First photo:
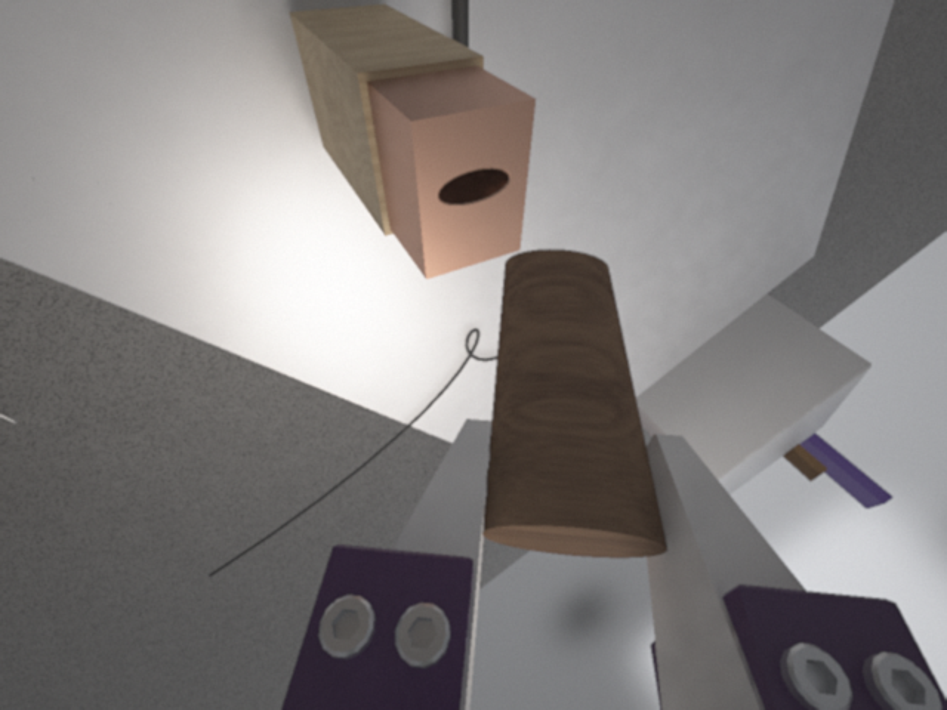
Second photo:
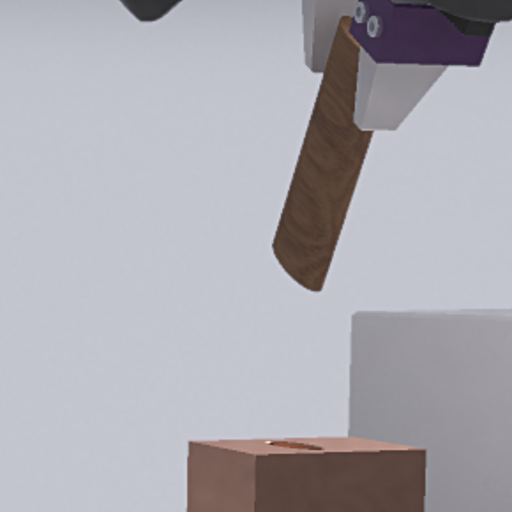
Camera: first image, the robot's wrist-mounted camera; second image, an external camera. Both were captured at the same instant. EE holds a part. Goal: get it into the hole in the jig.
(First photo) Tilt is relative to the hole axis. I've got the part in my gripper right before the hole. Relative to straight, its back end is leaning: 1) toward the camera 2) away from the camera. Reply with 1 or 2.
1
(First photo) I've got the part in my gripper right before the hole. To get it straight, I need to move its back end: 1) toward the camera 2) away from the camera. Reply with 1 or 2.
2
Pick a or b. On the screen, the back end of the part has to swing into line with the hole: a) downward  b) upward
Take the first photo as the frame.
b
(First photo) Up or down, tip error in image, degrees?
Up 22°
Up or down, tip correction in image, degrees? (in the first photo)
Down 22°
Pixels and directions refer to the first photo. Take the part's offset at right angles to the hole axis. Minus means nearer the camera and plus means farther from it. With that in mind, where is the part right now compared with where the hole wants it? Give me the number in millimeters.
-4.7 mm
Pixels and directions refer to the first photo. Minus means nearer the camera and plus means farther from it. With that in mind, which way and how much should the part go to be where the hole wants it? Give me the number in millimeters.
+4.7 mm
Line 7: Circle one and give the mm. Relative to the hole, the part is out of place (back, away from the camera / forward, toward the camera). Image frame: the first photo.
Forward, toward the camera, 4.7 mm
